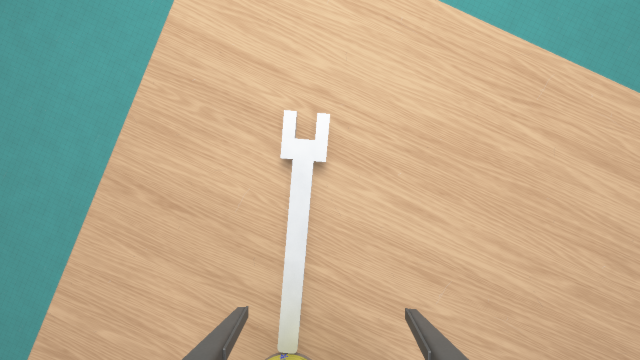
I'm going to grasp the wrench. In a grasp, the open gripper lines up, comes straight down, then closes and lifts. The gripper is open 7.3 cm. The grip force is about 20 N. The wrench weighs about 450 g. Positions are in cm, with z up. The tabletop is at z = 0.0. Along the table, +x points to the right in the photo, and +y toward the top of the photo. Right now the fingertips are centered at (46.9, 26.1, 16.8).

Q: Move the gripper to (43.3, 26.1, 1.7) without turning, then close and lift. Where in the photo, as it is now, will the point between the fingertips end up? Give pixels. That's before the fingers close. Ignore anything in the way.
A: (288, 236)

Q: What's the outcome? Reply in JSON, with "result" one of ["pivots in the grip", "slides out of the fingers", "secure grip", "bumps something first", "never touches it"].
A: {"result": "never touches it"}

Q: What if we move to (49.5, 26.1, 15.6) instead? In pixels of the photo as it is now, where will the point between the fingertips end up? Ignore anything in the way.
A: (379, 301)

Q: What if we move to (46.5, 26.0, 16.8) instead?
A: (317, 312)
